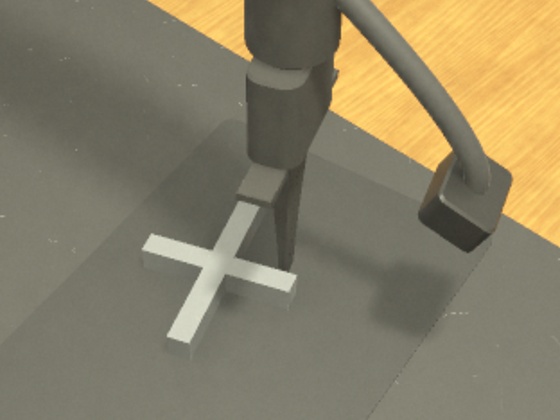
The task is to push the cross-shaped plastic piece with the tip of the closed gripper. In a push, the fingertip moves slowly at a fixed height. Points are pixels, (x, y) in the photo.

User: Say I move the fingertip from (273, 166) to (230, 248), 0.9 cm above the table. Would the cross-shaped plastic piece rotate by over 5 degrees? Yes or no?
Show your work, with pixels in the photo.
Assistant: In the photo, it goes mostly down.
The center of mass is at (219, 271).
The push's line passes through the center of mass.
Pushing down, through the center of mass, slides it with almost no turn.
Answer: No
